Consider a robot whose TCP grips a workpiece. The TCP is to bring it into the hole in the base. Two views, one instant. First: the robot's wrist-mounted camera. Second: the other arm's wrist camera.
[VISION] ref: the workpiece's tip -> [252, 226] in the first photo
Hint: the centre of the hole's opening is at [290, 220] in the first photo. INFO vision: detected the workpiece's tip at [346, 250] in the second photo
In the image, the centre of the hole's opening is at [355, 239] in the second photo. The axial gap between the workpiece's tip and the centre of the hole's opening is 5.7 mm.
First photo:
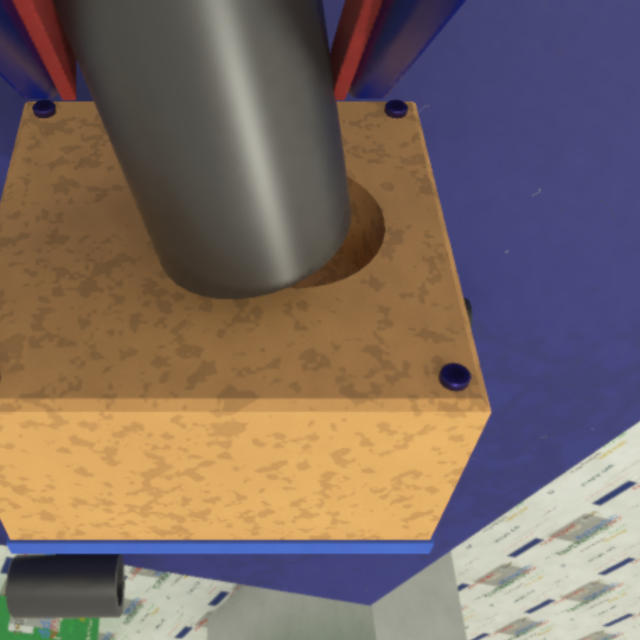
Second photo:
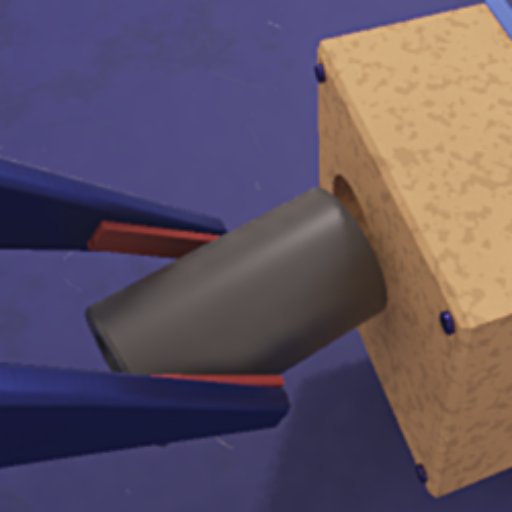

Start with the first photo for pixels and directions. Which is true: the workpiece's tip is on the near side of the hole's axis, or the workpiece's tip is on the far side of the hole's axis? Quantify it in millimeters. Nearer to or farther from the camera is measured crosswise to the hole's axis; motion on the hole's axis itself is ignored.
near side, 8.9 mm
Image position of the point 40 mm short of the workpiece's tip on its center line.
[193, 8]
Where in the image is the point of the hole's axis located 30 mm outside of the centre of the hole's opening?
[304, 75]
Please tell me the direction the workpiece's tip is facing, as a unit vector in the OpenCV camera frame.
[0.24, 0.58, 0.78]
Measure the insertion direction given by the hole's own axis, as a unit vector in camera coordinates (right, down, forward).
[0.00, 0.58, 0.82]
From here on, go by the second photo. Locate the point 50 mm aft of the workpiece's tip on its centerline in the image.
[164, 354]
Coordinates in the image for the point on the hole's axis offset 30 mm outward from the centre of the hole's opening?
[245, 273]
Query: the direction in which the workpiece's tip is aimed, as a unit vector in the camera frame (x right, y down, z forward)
[0.79, -0.43, 0.44]
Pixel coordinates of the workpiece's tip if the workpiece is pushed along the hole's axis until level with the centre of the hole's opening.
[367, 243]
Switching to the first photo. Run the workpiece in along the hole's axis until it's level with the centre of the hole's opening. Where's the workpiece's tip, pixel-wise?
[251, 250]
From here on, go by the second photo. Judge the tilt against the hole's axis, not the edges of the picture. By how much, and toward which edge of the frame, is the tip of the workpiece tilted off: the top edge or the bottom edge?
12° toward the top edge
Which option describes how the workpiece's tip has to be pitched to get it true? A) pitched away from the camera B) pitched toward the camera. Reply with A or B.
B
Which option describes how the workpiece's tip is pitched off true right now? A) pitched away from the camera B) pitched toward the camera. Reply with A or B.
A
